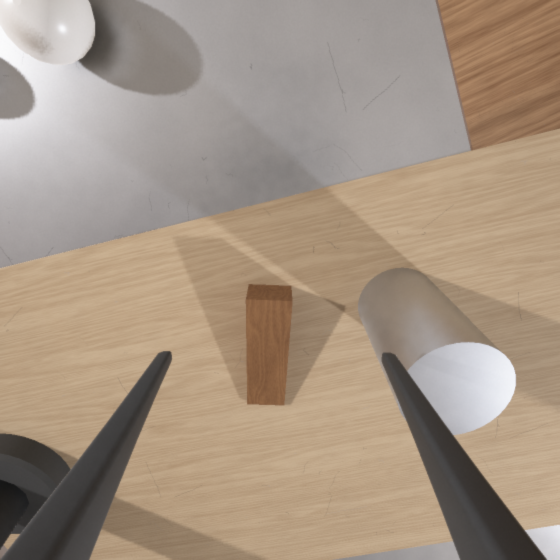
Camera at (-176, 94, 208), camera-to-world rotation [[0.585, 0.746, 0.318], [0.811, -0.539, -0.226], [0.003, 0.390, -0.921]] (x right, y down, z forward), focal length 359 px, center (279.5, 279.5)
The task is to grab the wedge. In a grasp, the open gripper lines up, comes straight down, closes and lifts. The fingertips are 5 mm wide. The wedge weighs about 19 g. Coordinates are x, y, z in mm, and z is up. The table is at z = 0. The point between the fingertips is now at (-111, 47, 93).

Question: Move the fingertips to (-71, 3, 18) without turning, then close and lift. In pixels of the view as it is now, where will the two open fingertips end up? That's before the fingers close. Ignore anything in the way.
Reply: (196, 363) and (321, 364)

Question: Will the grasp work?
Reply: No.

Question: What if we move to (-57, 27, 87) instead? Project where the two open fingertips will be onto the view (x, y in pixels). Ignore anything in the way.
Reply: (224, 451) and (399, 452)

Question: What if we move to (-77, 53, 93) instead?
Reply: (241, 405) and (437, 406)
